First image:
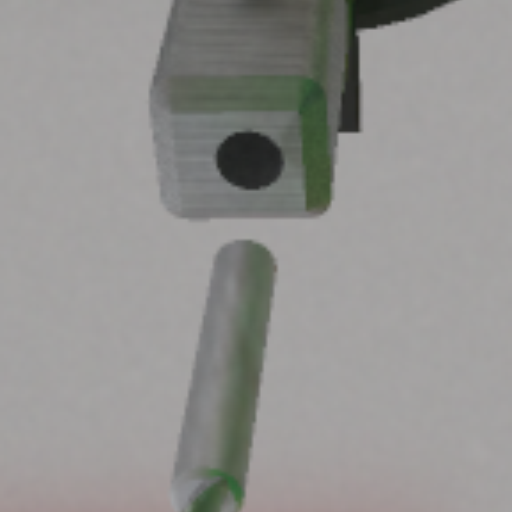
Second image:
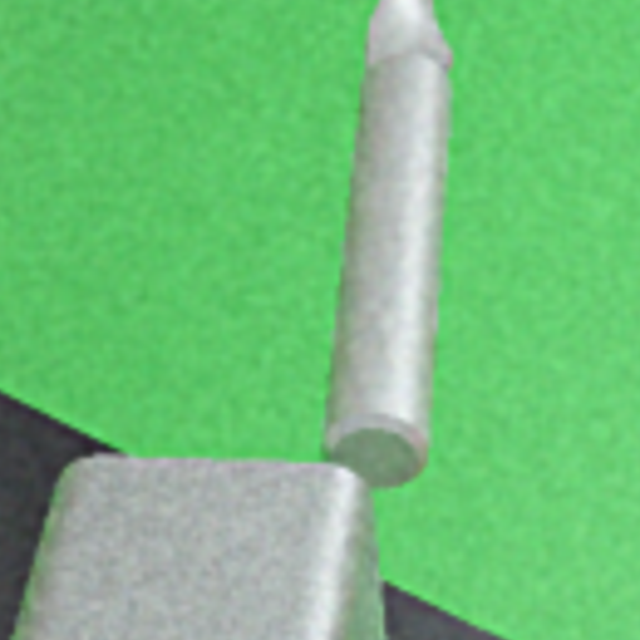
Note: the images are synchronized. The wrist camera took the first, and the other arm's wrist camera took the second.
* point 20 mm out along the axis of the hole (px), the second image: (282, 307)
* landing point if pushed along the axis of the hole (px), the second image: (359, 554)
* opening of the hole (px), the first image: (249, 160)
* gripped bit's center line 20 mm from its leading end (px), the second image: (394, 231)
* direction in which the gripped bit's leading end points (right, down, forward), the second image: [0.00, 0.66, -0.75]
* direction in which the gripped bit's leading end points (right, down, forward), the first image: [0.02, -0.60, 0.80]
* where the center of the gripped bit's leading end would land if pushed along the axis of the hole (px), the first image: (252, 220)
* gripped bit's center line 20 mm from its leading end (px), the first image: (224, 388)

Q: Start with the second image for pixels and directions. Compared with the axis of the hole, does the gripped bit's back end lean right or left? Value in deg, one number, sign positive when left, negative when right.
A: 3

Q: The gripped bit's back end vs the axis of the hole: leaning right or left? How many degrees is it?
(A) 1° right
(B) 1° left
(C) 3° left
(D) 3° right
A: C
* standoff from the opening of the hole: 7 mm
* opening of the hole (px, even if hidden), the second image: (231, 553)
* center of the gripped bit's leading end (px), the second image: (374, 459)
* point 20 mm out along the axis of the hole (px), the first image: (229, 283)
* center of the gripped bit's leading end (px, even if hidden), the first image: (245, 263)
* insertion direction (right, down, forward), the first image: [0.02, -0.64, 0.77]

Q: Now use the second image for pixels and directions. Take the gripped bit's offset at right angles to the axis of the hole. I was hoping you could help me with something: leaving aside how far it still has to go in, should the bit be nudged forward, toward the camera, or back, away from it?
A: back

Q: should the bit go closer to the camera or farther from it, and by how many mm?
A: farther from the camera, 2 mm

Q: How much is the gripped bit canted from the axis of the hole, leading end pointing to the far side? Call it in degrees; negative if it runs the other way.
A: -1
